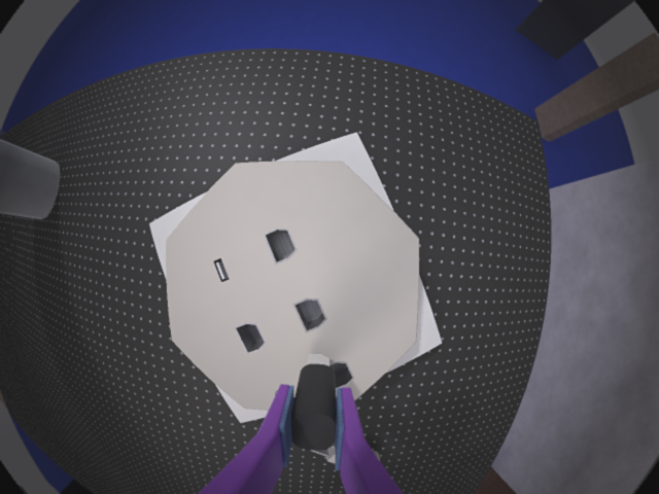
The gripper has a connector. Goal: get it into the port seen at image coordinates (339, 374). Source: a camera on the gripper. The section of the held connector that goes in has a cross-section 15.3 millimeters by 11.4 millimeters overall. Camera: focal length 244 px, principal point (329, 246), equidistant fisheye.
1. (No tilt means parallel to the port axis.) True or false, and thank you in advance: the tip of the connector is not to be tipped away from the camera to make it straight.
False

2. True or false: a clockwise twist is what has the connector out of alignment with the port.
True

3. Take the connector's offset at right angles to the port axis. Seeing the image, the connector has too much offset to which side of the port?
The left

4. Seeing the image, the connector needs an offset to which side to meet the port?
The right

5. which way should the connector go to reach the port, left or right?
right

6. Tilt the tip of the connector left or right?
Left

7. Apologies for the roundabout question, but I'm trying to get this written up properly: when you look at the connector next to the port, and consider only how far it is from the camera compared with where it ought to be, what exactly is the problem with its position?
It's too close to the camera

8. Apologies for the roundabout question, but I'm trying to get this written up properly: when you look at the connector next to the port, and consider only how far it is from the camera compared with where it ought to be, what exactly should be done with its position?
Move it farther from the camera
